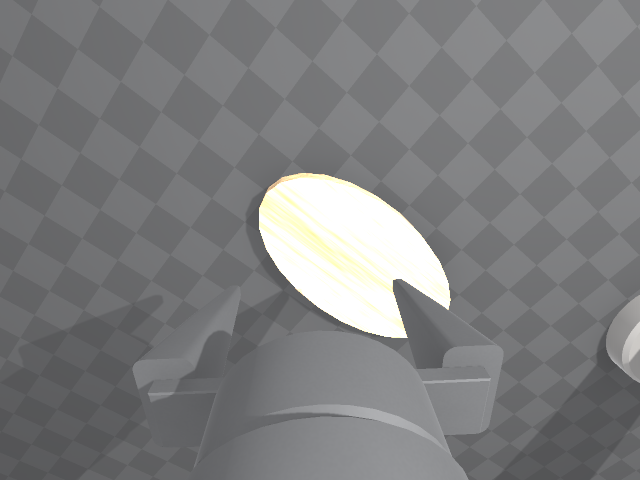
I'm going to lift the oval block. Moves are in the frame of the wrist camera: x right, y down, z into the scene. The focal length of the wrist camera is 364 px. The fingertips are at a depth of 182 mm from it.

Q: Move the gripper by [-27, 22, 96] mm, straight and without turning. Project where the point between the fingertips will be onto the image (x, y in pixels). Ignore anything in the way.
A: [282, 300]

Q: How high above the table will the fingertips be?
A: 2 mm

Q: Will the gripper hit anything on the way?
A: Yes.

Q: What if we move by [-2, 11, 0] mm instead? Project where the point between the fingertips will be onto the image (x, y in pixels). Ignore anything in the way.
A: [313, 309]

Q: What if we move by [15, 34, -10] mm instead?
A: [348, 361]
